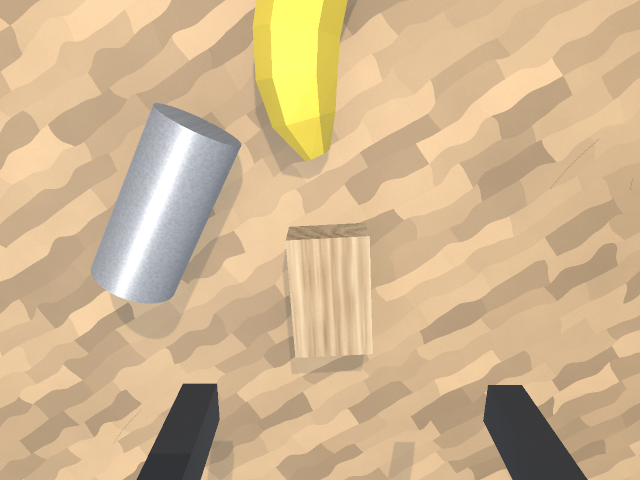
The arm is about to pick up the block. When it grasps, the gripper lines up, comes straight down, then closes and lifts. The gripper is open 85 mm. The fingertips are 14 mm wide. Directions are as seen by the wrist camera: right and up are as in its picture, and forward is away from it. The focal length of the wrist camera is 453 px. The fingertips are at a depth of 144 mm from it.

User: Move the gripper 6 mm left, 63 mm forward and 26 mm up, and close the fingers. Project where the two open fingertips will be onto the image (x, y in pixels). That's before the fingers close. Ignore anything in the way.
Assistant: (236, 295) and (422, 296)

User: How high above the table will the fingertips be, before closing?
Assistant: 23 mm

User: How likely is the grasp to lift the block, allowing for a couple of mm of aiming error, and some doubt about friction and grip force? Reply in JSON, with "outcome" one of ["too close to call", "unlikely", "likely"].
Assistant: {"outcome": "too close to call"}
